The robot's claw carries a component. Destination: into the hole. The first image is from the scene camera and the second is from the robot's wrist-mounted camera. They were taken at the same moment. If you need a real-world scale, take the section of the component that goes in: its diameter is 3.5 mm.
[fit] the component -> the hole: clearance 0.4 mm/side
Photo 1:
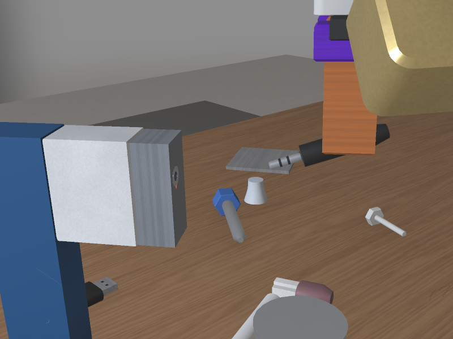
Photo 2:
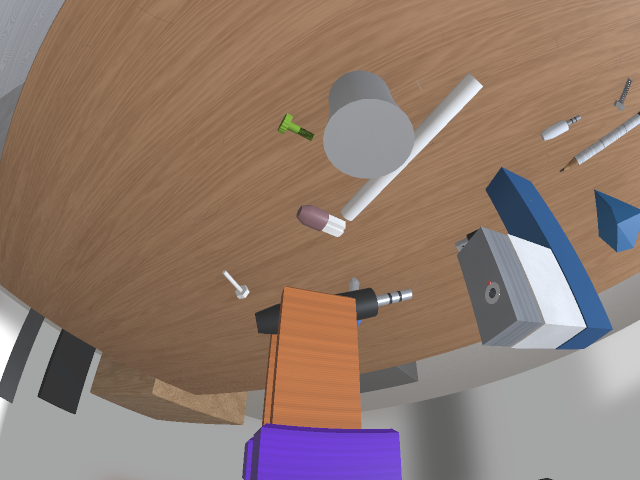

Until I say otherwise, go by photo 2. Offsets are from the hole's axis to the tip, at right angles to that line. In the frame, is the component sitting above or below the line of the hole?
Below
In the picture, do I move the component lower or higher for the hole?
Move it higher in the picture.
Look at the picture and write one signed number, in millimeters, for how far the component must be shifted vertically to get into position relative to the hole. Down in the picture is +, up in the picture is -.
-5 mm
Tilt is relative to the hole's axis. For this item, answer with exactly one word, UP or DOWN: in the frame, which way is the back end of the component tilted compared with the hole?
DOWN
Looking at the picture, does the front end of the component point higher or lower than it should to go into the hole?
higher
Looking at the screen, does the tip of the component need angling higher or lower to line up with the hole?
Lower
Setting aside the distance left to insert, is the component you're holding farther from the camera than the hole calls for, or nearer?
Nearer
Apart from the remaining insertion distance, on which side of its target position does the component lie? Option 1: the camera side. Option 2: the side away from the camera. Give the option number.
1
